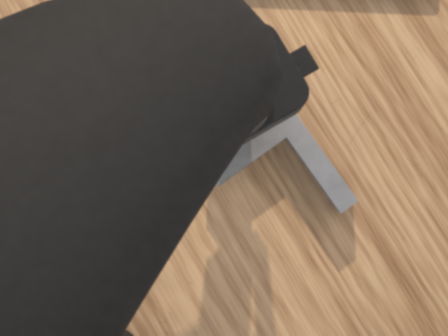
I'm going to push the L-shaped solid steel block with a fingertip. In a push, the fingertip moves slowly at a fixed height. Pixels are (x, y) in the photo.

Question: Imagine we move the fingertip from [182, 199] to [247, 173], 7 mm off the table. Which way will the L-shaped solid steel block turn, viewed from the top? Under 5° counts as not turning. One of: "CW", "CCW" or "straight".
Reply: straight
